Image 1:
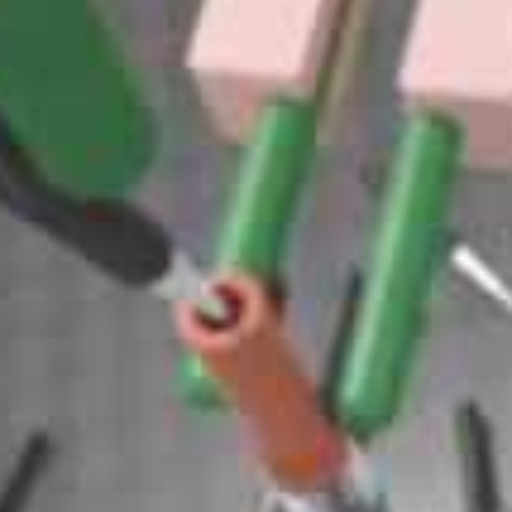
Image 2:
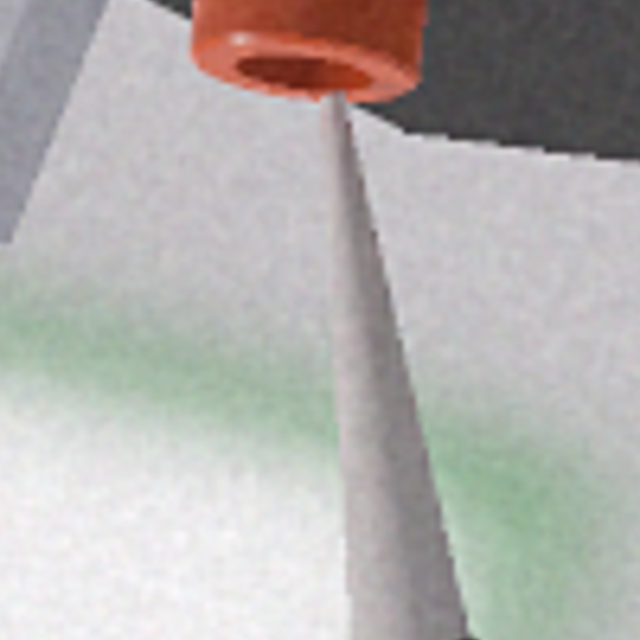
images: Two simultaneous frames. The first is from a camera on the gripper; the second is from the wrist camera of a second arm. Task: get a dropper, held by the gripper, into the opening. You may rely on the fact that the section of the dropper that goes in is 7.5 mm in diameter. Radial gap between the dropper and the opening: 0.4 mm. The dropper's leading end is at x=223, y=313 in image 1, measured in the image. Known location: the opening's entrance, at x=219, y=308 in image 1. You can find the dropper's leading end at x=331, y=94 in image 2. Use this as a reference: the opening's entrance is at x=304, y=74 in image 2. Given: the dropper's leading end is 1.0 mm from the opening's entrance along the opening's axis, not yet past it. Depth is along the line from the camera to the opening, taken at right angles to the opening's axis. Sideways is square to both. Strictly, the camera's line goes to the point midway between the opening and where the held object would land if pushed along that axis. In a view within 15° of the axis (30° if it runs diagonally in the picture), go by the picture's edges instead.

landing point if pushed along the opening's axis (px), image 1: x=225, y=316
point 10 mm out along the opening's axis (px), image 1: x=197, y=272
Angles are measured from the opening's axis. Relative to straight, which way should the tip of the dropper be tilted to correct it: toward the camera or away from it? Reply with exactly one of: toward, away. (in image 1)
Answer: toward
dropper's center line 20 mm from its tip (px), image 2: x=375, y=395
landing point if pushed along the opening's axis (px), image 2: x=333, y=79
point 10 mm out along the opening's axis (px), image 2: x=288, y=224
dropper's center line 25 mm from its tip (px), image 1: x=172, y=276
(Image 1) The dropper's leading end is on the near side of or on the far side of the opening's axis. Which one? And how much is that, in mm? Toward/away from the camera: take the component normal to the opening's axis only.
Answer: 1.8 mm to the near side
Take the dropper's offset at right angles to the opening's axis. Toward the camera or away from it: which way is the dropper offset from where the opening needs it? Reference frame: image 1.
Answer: Toward
